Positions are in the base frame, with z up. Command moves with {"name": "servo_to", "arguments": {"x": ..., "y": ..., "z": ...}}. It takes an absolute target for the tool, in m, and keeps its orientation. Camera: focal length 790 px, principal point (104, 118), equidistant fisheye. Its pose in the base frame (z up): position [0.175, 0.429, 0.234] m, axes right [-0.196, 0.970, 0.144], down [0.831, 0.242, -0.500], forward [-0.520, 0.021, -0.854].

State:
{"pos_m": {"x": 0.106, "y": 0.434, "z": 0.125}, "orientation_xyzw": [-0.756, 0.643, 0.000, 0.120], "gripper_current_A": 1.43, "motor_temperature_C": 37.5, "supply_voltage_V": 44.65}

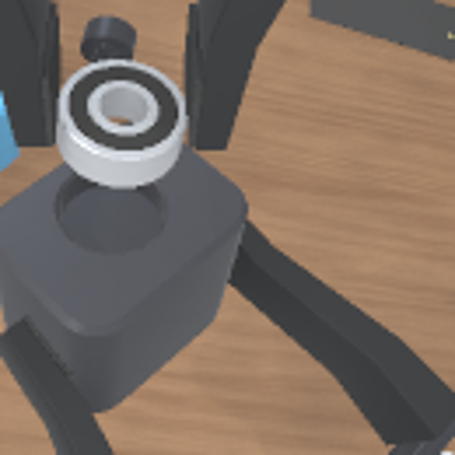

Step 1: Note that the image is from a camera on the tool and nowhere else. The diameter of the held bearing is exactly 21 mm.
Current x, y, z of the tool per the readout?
{"x": 0.106, "y": 0.434, "z": 0.125}
